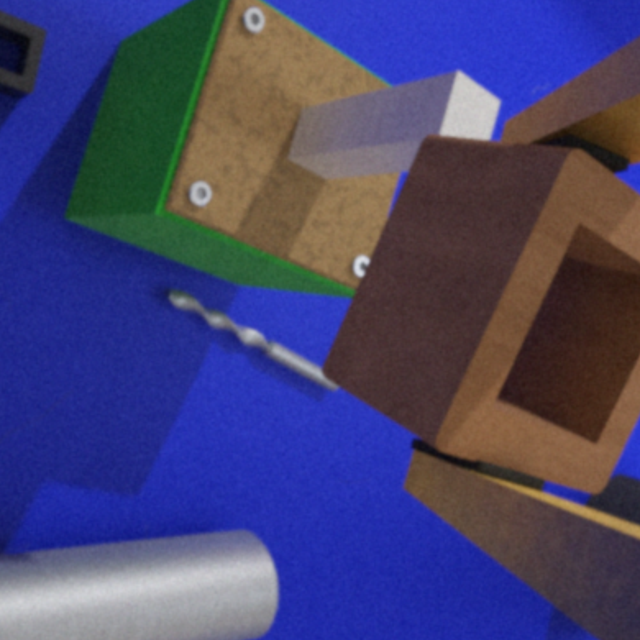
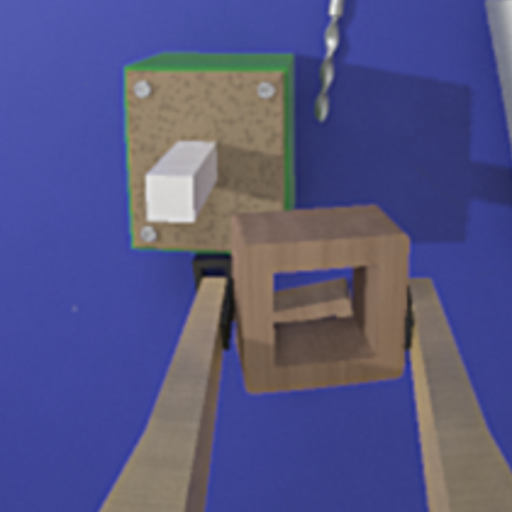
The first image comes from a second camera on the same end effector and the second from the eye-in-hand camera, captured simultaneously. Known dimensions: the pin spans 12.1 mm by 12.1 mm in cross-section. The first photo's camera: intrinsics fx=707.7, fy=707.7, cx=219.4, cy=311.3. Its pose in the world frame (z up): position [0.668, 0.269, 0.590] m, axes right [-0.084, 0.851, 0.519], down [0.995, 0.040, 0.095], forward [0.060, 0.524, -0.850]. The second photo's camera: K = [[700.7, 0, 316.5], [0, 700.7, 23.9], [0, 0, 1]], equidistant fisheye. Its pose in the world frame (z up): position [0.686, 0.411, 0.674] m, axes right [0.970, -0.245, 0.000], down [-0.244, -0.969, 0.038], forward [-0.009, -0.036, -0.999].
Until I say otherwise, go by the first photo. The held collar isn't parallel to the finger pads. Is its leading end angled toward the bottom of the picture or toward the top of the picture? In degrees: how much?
up, 12°

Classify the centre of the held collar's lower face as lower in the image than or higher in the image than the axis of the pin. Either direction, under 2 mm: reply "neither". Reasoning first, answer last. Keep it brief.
Leading end at (453, 294), pin at (470, 118)
Gap along the axis ≈ 18.6 mm
Pushed straight on, it lands at (362, 285)
Its miss has a component of 161.4 px toward the bottom of the picture
Scale that way ≈ 5.94 px/mm
Offset = 161.4 / 5.94 = 27.2 mm
Final answer: lower

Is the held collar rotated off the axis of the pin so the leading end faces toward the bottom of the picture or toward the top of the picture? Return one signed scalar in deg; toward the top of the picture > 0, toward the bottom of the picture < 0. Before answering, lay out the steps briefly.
Leading end at (453, 294)
20 mm back along its center line: (578, 339)
If it were straight, that would be at (590, 306)
The difference has a component of 31.1 px toward the bottom of the picture
At about 8.41 px/mm, that's 31.1 / 8.41 = 3.7 mm
Its rear end leans asin(3.7 / 20) = 11° that way, so its leading end points toward the top of the picture
Final answer: 11

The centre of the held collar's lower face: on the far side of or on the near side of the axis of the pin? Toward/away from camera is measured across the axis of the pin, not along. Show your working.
The first photo: leading end at (453, 294), pin at (470, 118)
The second photo: leading end at (306, 278), pin at (169, 199)
Let g be the gap along the axis, d the offset away from the first photo's camera, and s the offset downward in the first photo
s ≈ 27.1 mm
In the first photo it looks -4.2 mm out along the axis: 0.78 g + 0.63 d - 0.08 s = -4.2
In the second photo it looks 36.4 mm across the axis (right is positive): -0.86 d + 0.5 s = 36.4
Solving: g = 18.9 mm, d = -26.6 mm
Final answer: near side

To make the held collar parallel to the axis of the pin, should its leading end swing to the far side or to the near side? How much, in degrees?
near side, 5°
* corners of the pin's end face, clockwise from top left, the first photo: (458, 70), (500, 101), (482, 163), (439, 136)
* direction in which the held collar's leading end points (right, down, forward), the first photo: [-0.45, -0.29, 0.85]
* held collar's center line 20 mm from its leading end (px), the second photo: (325, 314)
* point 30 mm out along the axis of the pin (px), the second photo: (141, 237)
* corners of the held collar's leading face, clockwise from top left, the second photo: (230, 212), (379, 204), (376, 335), (235, 347)
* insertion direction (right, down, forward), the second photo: [0.00, -0.04, 1.00]
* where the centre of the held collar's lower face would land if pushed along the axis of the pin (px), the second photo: (307, 250)

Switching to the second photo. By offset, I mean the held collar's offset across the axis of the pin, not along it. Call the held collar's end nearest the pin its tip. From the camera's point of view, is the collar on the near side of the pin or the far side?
The far side.

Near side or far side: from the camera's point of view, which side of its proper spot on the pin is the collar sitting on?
Far side

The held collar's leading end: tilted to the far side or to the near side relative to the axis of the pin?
far side

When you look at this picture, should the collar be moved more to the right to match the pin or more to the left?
left

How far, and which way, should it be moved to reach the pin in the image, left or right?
37.8 mm left
